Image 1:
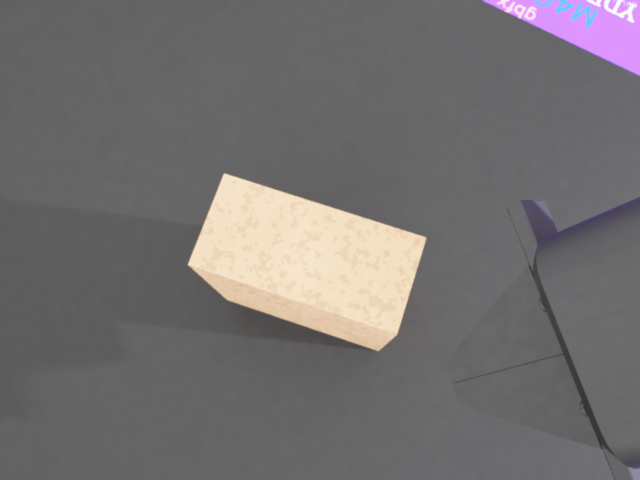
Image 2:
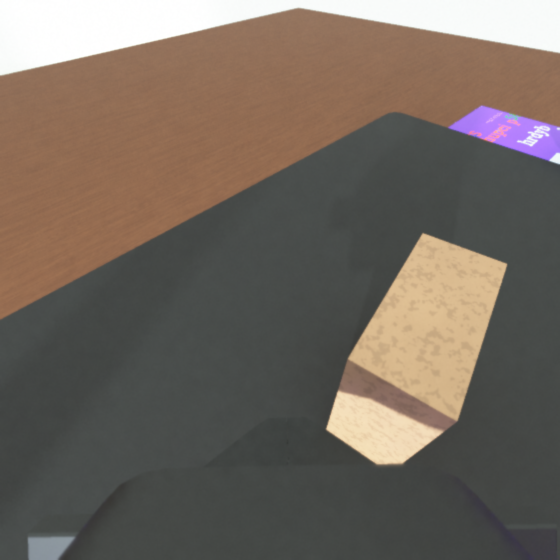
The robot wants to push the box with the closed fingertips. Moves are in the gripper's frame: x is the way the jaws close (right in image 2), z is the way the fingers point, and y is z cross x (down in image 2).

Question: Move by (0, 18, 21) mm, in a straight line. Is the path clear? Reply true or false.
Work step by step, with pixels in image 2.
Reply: Path of the gripper's tip: (287, 433) to (287, 450)
Height above the table: 74 mm to 46 mm
Nothing is in the way.
Answer: true
